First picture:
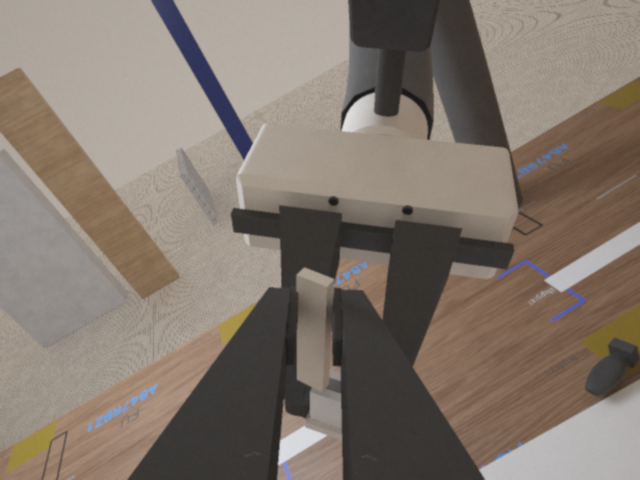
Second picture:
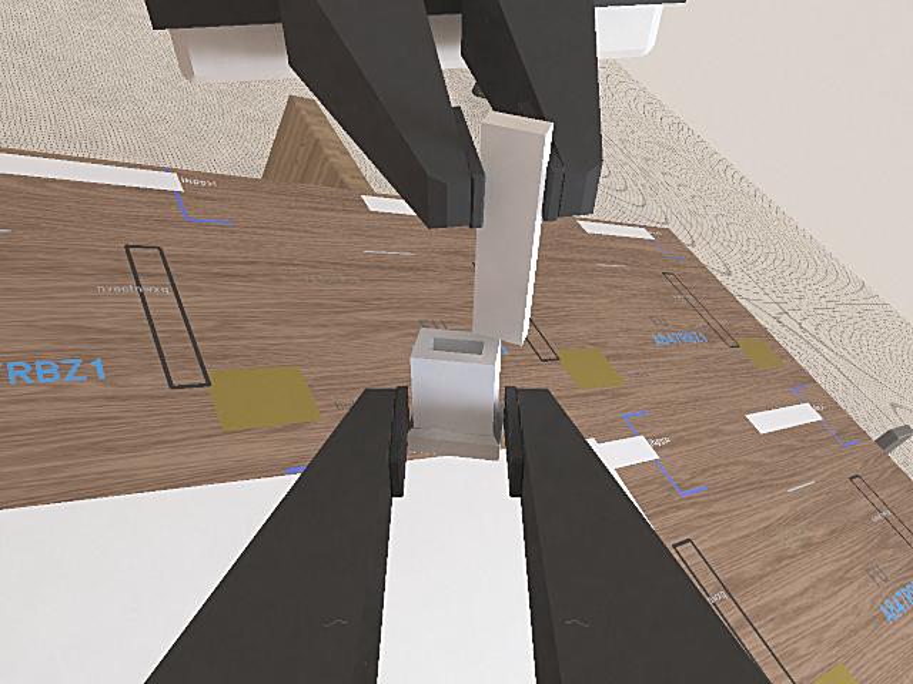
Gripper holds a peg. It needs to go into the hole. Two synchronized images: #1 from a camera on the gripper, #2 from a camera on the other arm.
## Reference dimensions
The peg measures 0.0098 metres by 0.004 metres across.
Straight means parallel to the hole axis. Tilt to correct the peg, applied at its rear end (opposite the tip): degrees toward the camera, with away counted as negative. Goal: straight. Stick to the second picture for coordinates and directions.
-10°
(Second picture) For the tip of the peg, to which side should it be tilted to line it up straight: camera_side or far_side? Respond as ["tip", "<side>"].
["tip", "camera_side"]
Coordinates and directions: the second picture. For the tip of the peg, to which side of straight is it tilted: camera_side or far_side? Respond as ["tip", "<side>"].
["tip", "far_side"]
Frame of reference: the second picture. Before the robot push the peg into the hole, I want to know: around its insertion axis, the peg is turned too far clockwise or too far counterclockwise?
Too far clockwise
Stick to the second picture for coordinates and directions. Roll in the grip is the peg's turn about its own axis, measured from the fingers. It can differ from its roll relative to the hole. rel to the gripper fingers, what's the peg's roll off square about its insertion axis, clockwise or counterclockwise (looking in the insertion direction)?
clockwise
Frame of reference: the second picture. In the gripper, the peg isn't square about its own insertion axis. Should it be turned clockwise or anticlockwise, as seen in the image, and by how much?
anticlockwise, 31°
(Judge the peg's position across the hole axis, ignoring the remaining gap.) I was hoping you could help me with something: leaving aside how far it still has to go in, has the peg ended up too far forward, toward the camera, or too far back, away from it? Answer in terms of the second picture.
back
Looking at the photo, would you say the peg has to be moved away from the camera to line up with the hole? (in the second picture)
No
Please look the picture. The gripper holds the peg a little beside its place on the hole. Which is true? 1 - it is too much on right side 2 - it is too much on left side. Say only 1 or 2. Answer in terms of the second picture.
1
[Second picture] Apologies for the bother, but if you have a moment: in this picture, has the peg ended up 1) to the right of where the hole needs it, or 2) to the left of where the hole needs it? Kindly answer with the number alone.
1
